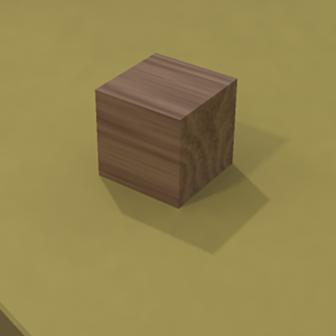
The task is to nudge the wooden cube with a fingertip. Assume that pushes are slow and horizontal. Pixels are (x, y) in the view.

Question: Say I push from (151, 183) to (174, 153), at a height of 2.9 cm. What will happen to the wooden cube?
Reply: It slides, and turns counterclockwise by about 25° (seen from above).
